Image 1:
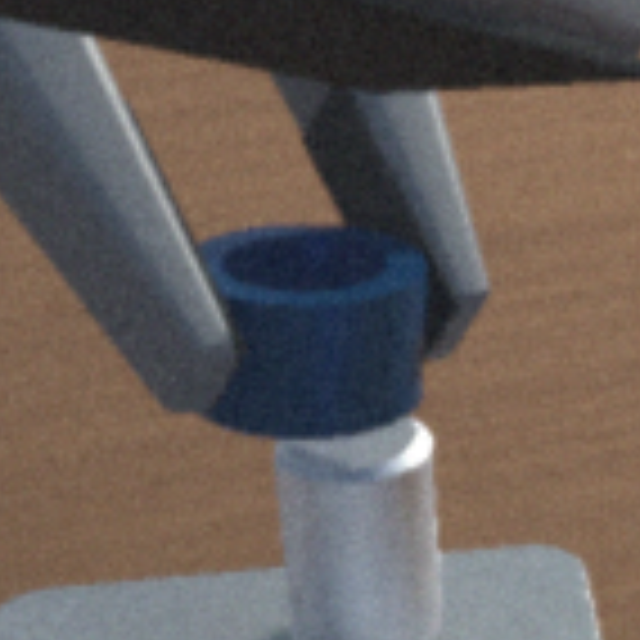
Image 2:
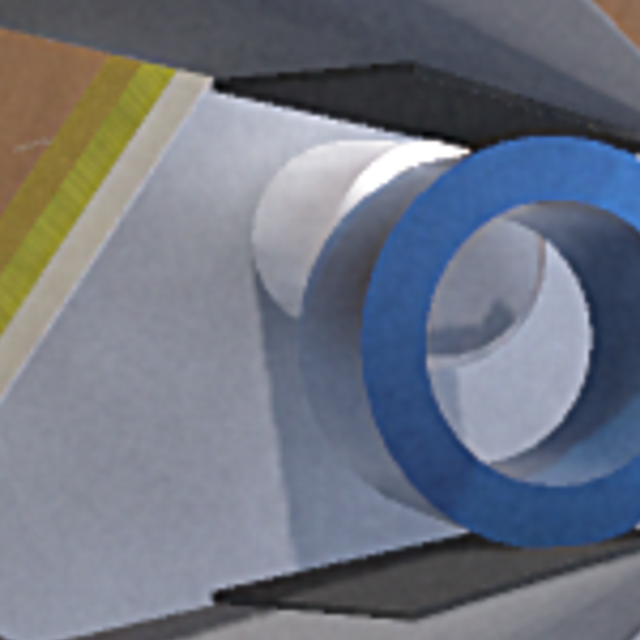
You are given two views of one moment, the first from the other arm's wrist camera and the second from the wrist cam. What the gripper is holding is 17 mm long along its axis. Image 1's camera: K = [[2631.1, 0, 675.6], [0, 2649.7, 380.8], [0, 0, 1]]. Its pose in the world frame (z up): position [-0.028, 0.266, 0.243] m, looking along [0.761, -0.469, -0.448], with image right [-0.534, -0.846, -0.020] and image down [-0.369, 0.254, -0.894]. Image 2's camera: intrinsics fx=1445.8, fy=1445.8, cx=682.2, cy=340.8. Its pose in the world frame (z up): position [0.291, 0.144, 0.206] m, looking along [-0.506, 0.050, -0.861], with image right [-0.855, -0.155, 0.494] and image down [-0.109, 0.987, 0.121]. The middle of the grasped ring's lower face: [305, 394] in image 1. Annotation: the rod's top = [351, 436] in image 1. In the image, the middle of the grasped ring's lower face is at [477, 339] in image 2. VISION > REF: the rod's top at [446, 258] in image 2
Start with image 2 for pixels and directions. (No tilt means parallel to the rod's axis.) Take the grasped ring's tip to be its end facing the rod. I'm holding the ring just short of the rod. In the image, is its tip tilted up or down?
Down
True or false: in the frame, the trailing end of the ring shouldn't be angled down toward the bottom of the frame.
False
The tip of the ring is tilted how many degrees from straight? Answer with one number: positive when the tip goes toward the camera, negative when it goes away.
-2°
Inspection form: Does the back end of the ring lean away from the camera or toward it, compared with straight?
The back end leans 2° toward the camera.
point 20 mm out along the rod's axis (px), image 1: [339, 292]
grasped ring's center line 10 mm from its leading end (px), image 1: [304, 318]
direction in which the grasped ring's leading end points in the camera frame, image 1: [-0.05, 0.93, 0.37]
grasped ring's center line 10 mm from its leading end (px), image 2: [524, 341]
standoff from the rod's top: 8.0 mm
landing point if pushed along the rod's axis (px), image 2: [443, 327]
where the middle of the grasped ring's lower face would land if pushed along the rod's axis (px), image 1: [310, 451]
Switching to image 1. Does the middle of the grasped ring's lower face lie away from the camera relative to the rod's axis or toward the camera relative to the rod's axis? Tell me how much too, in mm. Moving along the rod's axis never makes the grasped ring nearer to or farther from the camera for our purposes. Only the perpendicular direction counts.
toward, 2.9 mm
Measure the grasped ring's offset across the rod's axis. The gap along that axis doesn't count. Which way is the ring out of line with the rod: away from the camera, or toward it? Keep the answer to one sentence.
It is out of line toward the camera.
